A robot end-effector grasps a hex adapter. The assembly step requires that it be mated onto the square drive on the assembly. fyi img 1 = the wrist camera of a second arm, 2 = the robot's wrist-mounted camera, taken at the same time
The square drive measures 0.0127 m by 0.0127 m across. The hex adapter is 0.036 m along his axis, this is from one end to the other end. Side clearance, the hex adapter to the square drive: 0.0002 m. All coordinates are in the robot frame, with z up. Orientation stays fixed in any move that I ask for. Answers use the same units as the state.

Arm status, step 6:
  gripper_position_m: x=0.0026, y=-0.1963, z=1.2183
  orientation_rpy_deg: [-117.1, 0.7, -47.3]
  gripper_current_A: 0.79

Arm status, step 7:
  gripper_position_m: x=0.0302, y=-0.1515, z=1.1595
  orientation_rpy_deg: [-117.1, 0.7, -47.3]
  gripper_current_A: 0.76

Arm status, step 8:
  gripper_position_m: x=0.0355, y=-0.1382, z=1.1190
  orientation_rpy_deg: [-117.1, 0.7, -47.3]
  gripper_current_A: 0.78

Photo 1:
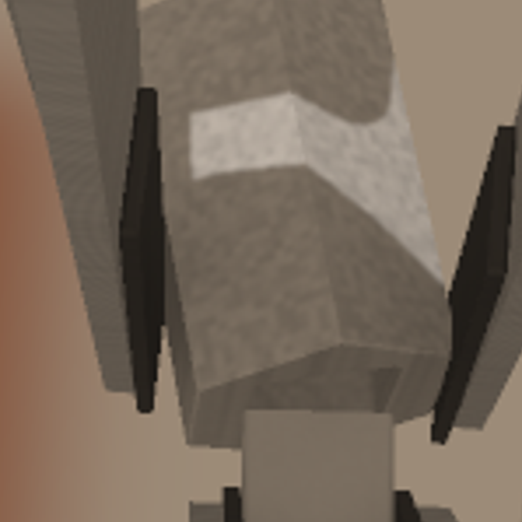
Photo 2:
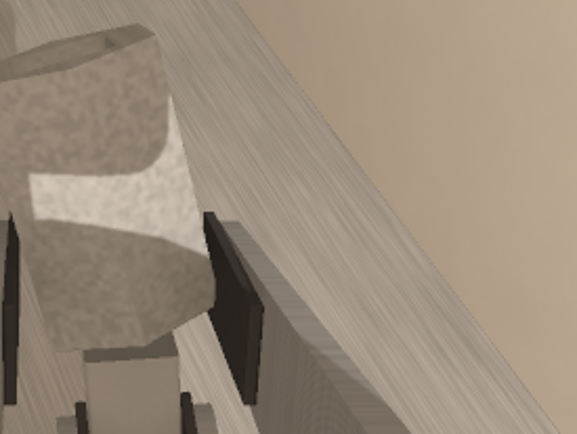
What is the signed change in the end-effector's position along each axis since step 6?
x=0.0329, y=0.0581, z=-0.0993
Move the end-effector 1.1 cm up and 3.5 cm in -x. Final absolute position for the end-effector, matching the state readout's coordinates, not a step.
x=0.0005, y=-0.1382, z=1.1300
